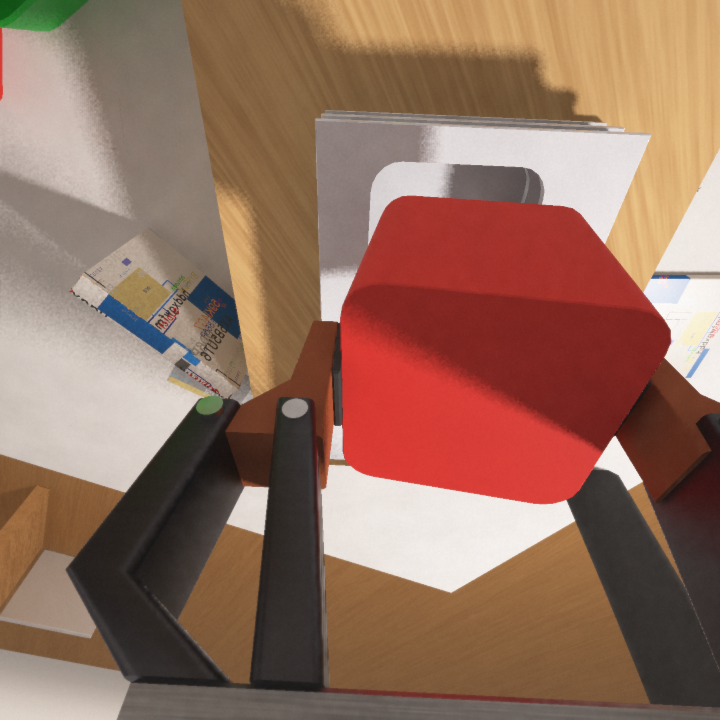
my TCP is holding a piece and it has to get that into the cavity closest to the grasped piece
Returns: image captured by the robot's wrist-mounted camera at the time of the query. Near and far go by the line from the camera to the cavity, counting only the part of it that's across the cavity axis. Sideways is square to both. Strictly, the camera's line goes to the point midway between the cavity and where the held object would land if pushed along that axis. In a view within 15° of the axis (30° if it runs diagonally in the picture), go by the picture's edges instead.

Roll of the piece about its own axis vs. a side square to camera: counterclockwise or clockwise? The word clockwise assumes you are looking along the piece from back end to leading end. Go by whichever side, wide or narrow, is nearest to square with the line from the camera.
Clockwise
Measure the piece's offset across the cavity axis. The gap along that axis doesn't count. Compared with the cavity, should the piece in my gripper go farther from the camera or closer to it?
It should go closer to the camera.
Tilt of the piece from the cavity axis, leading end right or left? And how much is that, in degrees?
8.2° right
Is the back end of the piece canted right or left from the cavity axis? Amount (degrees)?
8.2° left
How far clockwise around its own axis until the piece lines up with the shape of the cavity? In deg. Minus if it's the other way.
0.9
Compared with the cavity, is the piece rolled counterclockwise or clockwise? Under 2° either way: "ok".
ok
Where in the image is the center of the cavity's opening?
[447, 251]
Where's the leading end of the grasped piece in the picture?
[465, 292]
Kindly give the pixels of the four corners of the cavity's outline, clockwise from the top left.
[372, 160], [552, 168], [505, 322], [364, 316]
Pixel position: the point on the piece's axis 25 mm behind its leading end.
[467, 334]
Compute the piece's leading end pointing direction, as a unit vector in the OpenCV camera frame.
[0.18, -0.61, 0.77]
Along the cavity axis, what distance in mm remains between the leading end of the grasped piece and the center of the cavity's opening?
35.7 mm
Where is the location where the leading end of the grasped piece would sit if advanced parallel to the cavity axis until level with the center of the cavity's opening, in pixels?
[449, 252]
